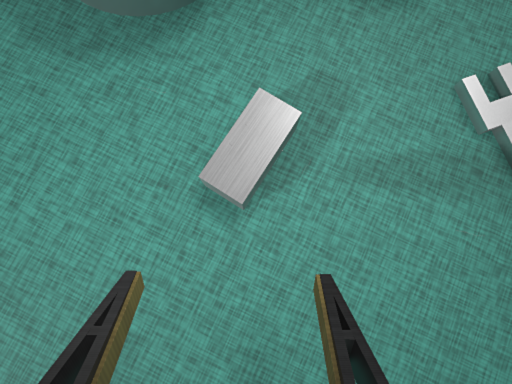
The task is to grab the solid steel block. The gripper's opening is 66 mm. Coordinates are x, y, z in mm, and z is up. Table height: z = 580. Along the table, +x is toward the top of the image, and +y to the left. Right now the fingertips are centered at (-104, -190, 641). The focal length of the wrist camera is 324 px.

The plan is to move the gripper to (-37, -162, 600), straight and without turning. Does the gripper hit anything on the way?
Yes

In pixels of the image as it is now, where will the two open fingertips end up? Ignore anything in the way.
(123, 147) and (244, 149)
